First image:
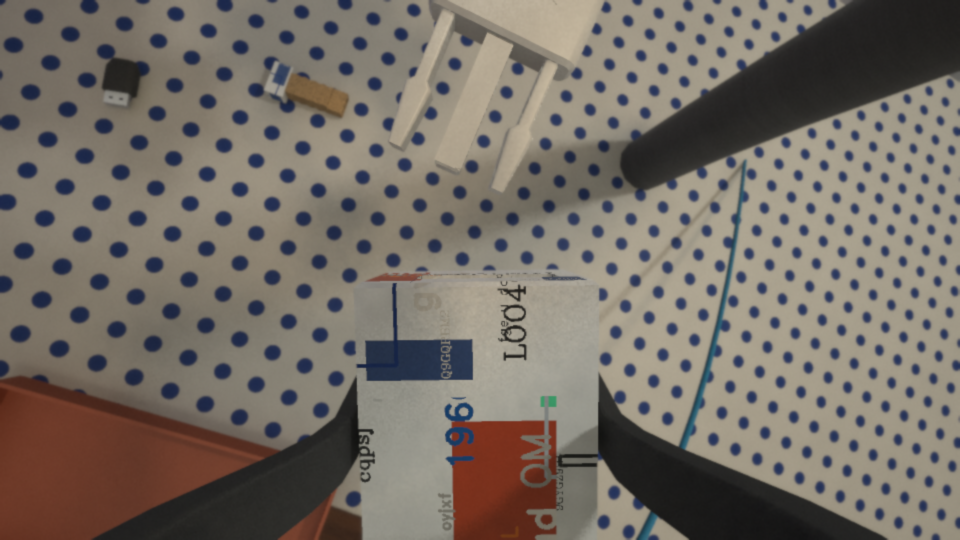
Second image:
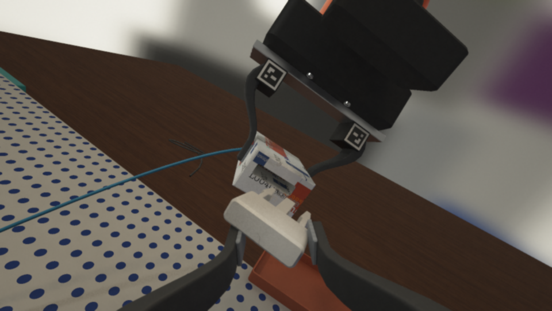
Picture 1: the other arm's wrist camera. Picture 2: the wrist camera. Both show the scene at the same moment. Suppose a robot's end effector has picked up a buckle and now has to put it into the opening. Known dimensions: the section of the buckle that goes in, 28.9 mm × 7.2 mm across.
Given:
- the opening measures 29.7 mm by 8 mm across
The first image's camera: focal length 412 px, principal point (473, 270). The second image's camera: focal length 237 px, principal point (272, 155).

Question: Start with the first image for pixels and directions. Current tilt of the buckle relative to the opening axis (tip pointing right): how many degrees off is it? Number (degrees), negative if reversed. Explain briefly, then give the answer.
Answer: Tip at (446, 169)
30 mm back along its center line: (502, 36)
If it were straight, that would be at (443, 24)
The difference has a component of 58.9 px right
At about 4.76 px/mm, that's 58.9 / 4.76 = 12.4 mm
Its back end leans asin(12.4 / 30) = 24° that way, so its tip points left
So: -24
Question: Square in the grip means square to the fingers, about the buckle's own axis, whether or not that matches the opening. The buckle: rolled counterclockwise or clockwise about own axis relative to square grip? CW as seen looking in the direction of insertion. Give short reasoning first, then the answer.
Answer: Across its tip, its midline runs from (390, 144) to (501, 194)
Square in the fingers, that would run from (395, 141) to (489, 192)
So it's rolled about 33° clockwise
So: clockwise
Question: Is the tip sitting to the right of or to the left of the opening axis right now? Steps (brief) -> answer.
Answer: Tip at (446, 169), opening at (487, 276)
Gap along the axis ≈ 23.1 mm
Pushed straight in, it lands at (448, 276)
Its miss has a component of 38.7 px left
Scale that way ≈ 4.59 px/mm
Offset = 38.7 / 4.59 = 8.4 mm
So: left
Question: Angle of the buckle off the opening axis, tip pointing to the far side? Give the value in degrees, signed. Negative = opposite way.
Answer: 1
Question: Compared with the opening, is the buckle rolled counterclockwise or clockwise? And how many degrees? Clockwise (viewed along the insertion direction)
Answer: 4 deg counterclockwise
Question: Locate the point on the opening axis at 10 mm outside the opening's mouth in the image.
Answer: (486, 229)
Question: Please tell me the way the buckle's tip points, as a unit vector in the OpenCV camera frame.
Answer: [-0.40, 0.91, 0.08]
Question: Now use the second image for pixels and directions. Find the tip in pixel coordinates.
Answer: (287, 205)
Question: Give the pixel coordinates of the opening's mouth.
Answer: (274, 180)
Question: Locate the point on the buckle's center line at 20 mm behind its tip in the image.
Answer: (279, 214)
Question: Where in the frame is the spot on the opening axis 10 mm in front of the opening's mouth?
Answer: (275, 186)
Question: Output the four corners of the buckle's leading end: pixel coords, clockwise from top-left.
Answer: (272, 187), (311, 213), (304, 224), (265, 197)
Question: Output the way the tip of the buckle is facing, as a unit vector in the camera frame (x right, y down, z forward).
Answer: [0.27, -0.01, 0.96]
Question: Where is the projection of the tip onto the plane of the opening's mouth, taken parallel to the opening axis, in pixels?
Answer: (283, 189)
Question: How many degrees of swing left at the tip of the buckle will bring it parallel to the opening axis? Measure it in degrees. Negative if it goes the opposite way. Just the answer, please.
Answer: 15
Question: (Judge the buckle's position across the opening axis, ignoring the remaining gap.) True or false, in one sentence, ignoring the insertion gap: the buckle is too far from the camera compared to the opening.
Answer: True, it is too far from the camera.
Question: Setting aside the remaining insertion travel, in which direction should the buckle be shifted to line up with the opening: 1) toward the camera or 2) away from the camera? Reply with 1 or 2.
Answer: 1
